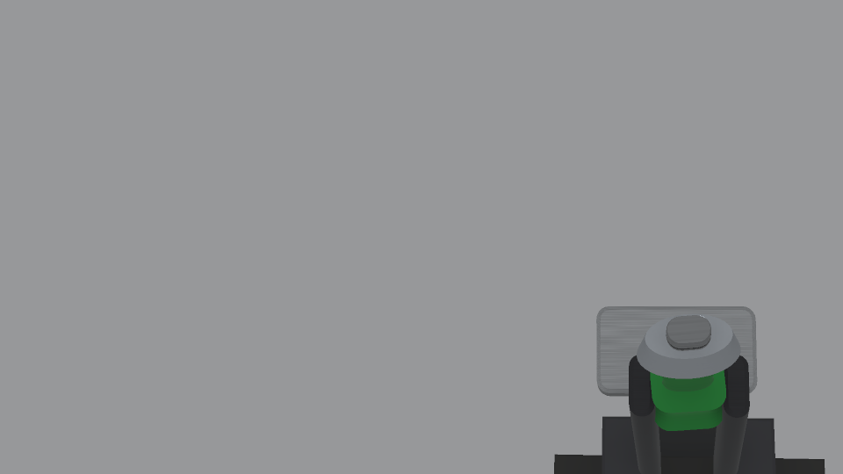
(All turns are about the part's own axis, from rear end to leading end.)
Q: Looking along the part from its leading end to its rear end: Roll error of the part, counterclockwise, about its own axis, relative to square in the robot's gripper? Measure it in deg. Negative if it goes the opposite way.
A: 4.9
